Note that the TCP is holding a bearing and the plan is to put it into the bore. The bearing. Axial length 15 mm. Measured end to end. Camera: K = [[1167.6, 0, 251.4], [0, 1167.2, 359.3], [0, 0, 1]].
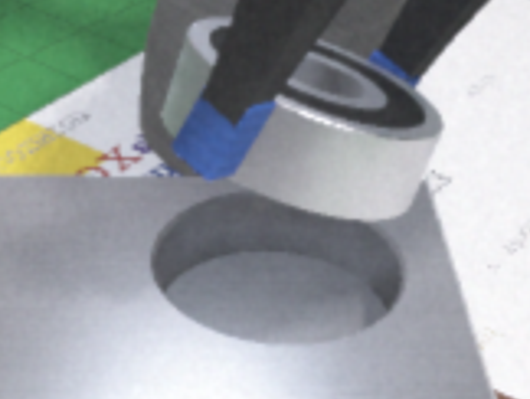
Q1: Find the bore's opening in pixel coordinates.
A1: x=279, y=261

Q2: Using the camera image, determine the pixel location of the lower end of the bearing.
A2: x=288, y=153

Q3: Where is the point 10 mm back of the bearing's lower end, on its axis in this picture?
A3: x=308, y=100

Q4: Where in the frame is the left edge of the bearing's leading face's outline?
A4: x=163, y=108

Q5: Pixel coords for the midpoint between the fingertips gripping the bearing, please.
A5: x=289, y=140

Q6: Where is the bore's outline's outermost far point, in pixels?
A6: x=284, y=193

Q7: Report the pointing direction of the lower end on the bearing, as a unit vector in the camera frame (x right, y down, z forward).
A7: [-0.33, 0.81, 0.48]

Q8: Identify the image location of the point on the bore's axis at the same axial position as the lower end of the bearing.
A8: x=288, y=152

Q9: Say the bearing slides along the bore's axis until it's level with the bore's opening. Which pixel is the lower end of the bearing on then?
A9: x=279, y=261

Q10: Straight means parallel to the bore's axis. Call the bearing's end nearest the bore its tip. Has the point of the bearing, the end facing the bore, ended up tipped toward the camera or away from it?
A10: Toward the camera

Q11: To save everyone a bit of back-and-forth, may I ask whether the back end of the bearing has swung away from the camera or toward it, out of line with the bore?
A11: Away

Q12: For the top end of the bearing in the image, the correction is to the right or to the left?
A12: left

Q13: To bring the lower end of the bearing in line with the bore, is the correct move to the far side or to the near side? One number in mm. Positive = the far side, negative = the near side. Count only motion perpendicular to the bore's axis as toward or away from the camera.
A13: 0.0

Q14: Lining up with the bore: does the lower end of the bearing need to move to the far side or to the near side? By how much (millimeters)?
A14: 0.0 mm
